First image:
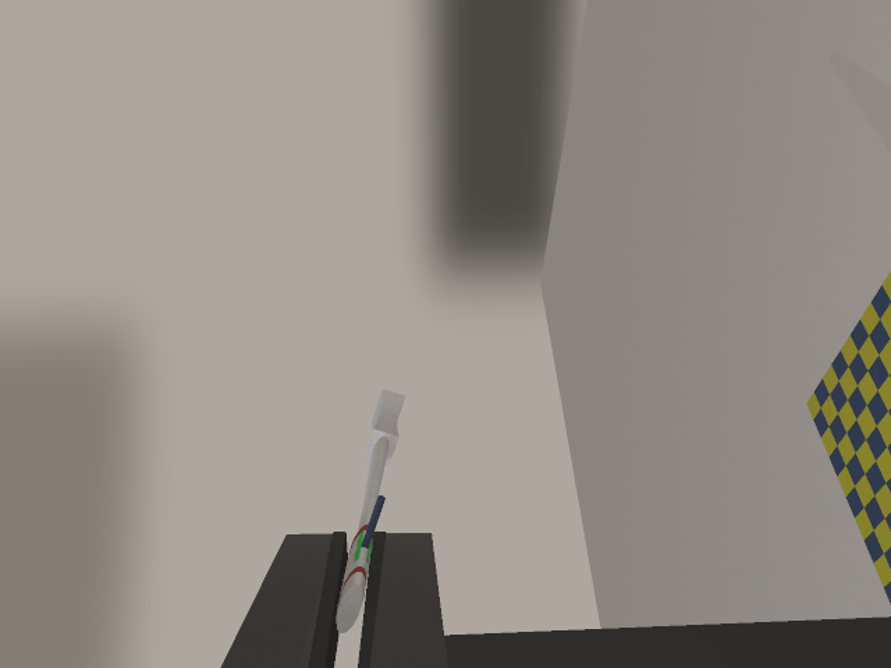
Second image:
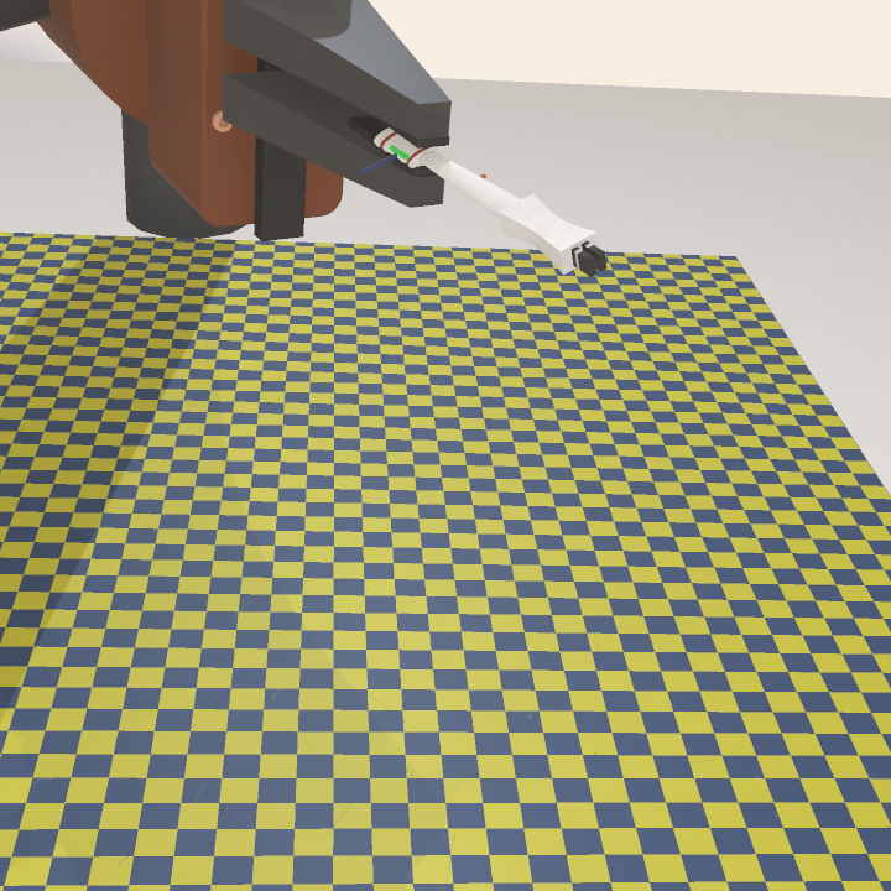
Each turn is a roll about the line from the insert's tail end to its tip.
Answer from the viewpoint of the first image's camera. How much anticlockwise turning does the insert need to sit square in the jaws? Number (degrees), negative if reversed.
18

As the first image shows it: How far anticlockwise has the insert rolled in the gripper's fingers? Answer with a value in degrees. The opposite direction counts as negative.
-18

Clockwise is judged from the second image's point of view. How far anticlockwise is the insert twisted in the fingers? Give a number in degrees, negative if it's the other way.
18

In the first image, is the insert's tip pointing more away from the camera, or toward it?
Away
